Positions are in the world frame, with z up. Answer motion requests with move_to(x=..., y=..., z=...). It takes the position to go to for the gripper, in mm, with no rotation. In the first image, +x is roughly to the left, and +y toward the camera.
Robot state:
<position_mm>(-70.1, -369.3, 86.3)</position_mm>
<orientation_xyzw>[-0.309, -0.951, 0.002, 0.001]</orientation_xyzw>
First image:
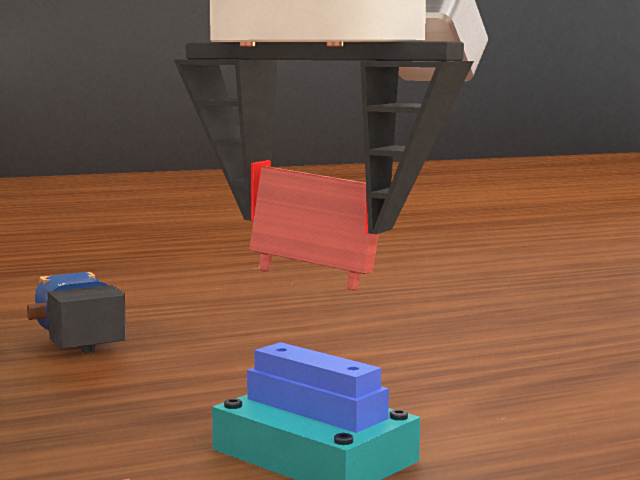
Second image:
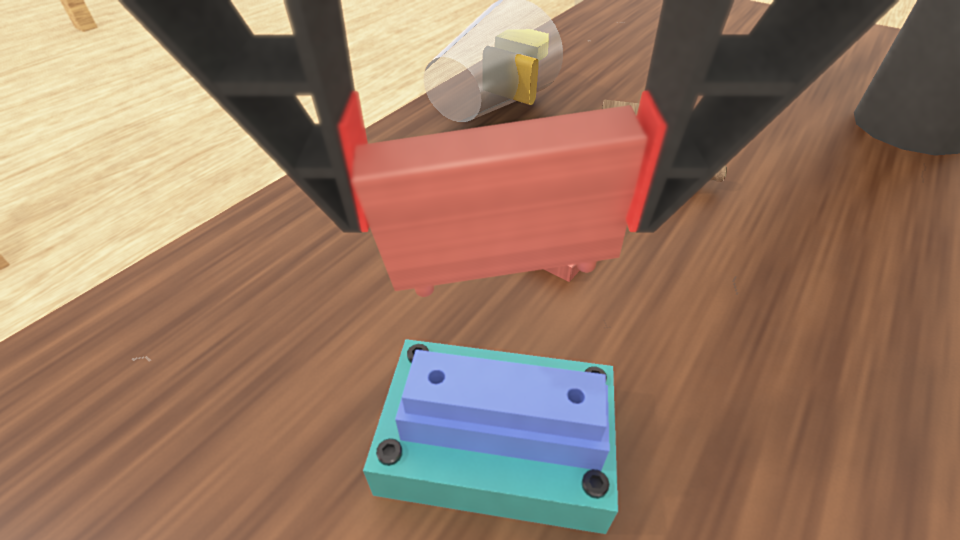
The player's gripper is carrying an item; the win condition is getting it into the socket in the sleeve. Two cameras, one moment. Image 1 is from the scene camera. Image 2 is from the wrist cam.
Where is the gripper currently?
(-70.1, -369.3, 86.3)
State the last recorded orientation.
[-0.309, -0.951, 0.002, 0.001]
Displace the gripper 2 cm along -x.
move_to(x=-90.1, y=-369.3, z=86.3)
